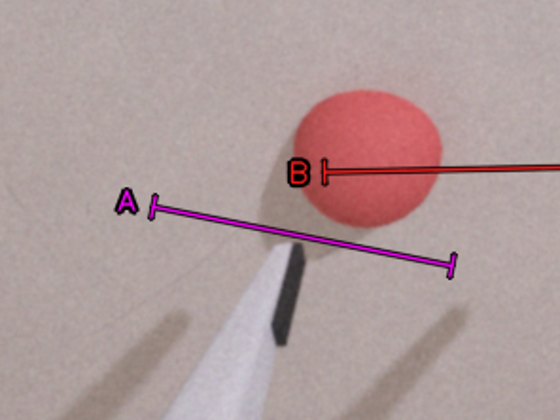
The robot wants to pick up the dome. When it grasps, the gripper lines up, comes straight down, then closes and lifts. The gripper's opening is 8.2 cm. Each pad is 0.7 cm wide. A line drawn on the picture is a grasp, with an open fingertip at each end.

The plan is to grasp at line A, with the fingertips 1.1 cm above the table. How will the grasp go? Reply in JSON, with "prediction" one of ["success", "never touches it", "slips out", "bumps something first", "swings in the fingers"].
{"prediction": "never touches it"}
